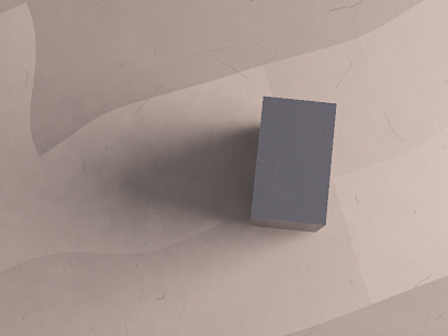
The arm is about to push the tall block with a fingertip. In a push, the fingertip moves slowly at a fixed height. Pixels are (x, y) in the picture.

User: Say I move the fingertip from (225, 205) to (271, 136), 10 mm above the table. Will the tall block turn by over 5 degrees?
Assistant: Yes

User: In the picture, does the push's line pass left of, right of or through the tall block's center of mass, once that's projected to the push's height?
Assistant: Left of it

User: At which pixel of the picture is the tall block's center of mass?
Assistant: (291, 169)

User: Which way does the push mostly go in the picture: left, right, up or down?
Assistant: up
